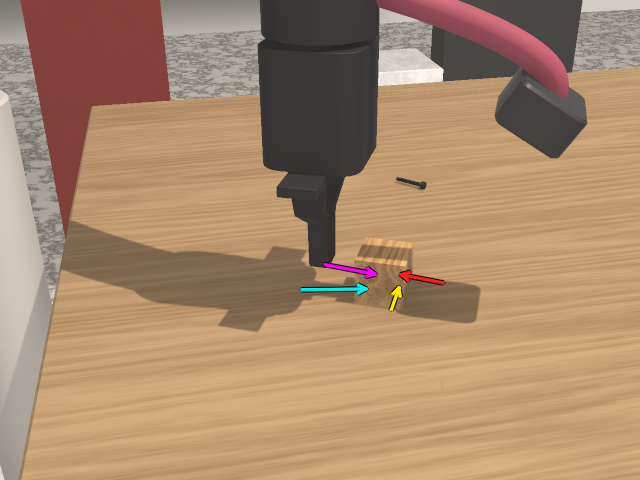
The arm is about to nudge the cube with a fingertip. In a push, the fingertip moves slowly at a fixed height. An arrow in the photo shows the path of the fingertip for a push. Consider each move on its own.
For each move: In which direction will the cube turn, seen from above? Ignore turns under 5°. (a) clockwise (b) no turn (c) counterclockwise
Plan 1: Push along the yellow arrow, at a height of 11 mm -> c
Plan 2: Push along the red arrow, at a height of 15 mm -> b
